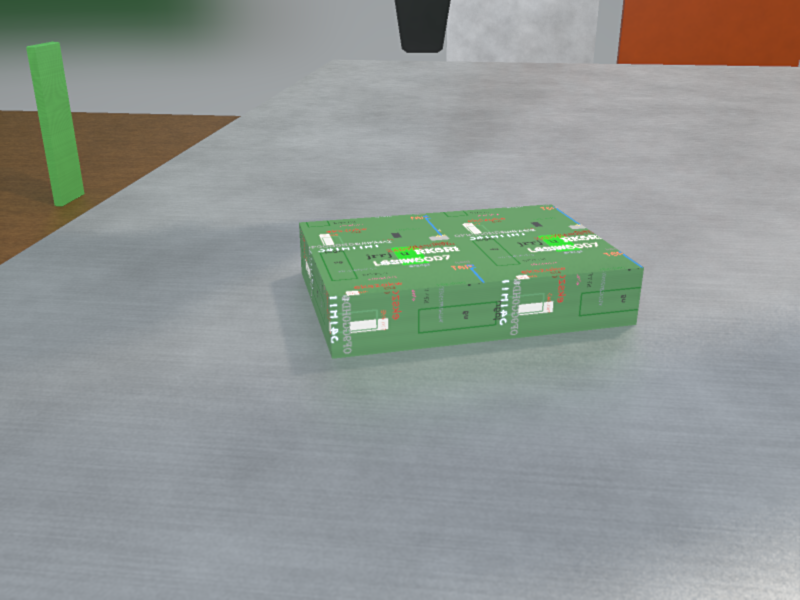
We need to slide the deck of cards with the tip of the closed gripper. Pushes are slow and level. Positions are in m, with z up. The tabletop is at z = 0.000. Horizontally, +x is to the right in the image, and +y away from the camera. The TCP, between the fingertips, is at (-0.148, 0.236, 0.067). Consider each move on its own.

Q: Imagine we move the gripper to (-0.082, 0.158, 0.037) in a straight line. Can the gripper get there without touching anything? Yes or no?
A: Yes

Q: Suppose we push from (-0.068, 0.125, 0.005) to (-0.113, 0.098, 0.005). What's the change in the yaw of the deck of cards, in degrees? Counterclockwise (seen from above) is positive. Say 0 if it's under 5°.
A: -29

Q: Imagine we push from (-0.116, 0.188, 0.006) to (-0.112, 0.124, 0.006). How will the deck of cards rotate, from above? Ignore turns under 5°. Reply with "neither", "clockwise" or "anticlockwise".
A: clockwise

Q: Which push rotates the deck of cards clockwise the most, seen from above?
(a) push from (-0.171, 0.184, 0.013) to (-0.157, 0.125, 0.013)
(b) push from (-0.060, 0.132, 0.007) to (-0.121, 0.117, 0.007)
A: (b)

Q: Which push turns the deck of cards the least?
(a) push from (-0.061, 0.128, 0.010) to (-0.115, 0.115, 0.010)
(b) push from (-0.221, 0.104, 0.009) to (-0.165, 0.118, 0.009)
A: (b)

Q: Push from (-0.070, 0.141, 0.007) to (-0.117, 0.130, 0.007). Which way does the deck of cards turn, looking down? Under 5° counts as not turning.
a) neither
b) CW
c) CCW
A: a

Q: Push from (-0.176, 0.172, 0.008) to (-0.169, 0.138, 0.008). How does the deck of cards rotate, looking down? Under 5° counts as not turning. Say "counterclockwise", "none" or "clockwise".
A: counterclockwise

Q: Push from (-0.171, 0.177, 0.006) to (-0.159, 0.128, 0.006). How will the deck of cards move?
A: It slides, and turns counterclockwise by about 20° (seen from above).

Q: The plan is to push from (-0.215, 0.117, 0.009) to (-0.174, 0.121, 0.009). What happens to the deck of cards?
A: It slides along with almost no turn.

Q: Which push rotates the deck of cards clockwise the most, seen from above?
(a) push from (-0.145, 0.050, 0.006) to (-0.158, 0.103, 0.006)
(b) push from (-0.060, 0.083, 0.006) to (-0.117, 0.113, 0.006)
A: (a)

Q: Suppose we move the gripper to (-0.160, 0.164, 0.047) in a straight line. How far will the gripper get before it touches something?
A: All the way
